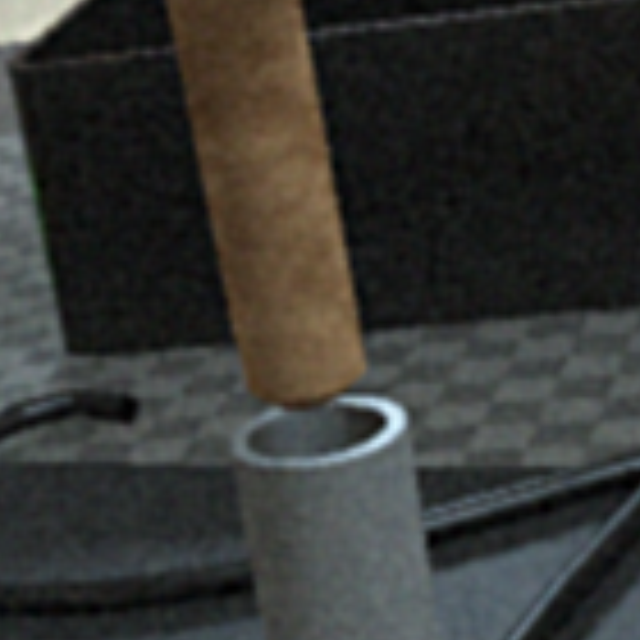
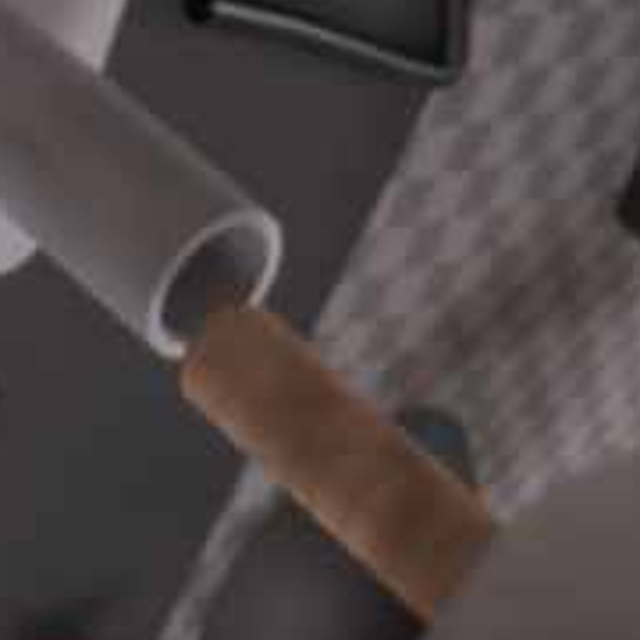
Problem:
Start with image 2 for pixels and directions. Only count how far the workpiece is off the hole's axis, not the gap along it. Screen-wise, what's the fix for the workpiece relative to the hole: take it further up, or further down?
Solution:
Take it further up on the screen.

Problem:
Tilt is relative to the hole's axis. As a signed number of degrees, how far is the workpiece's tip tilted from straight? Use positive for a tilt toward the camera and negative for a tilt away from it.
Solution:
-2°

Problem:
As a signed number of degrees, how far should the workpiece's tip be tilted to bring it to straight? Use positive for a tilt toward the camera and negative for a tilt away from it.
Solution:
+2°

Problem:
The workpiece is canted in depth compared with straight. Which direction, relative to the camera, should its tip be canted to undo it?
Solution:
Toward the camera

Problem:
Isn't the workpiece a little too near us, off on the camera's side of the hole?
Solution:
Yes

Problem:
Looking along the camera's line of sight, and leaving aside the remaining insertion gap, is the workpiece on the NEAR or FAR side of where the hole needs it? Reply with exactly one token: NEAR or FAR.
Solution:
NEAR
